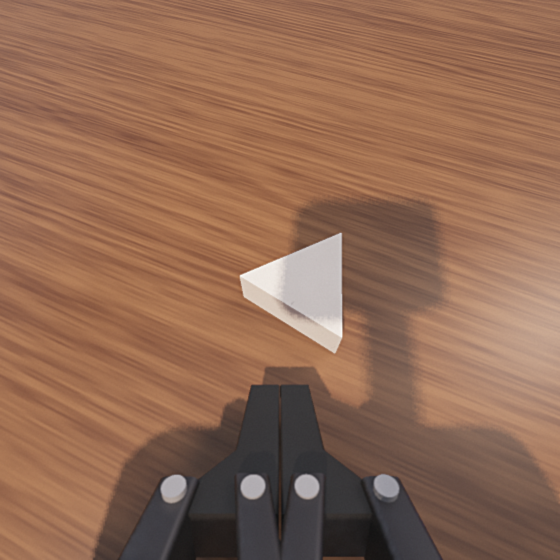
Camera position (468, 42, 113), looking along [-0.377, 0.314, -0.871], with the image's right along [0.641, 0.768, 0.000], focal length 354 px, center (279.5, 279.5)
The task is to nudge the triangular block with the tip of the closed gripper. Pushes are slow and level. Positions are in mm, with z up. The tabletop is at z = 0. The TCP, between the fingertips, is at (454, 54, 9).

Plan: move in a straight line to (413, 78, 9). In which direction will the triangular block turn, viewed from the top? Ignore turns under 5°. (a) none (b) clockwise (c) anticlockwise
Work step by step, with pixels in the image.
The push goes from (279, 403) to (257, 262).
In the image, it goes mostly up.
The center of mass is at (306, 290).
The push's line passes left of the center of mass.
Pushing up, left of the center of mass, turns it clockwise.
Answer: b
